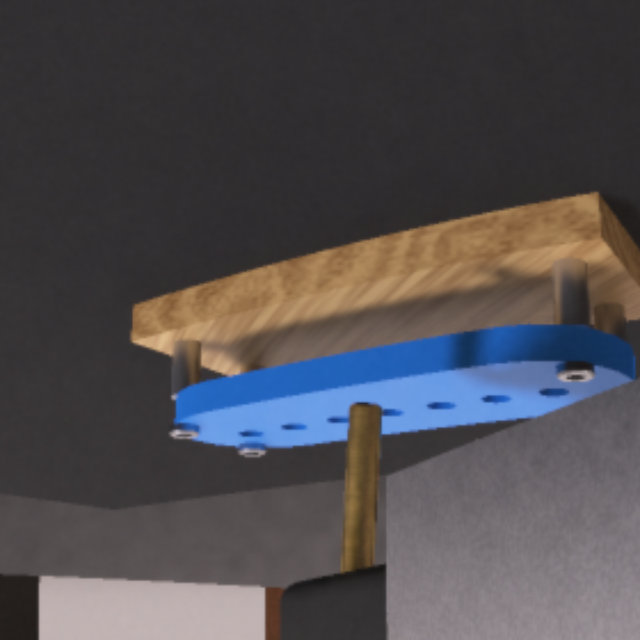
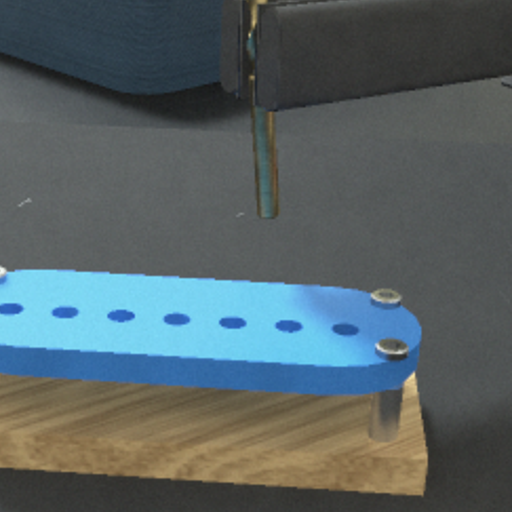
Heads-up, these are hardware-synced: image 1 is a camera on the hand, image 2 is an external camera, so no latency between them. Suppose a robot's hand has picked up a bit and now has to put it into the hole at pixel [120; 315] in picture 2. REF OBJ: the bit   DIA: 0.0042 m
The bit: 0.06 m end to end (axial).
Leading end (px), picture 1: [366, 404]
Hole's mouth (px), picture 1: [340, 420]
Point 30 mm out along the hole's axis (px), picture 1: [340, 600]
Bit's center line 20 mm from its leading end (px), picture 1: [357, 563]
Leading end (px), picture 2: [268, 215]
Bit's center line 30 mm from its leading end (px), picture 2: [259, 56]
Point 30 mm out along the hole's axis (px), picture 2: [120, 141]
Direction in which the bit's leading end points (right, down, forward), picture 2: [0.07, 0.86, 0.50]
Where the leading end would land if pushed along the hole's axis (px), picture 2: [266, 252]
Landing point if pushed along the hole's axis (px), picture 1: [365, 348]
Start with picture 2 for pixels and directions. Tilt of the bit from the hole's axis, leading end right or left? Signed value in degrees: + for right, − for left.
+6
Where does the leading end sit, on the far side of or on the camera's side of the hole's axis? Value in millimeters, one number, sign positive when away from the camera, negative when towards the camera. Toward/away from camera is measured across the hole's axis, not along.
+29.0
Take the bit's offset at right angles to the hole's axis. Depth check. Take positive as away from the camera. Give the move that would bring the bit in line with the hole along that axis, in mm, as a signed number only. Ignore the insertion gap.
-29.0
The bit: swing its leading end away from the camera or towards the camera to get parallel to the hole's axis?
Towards
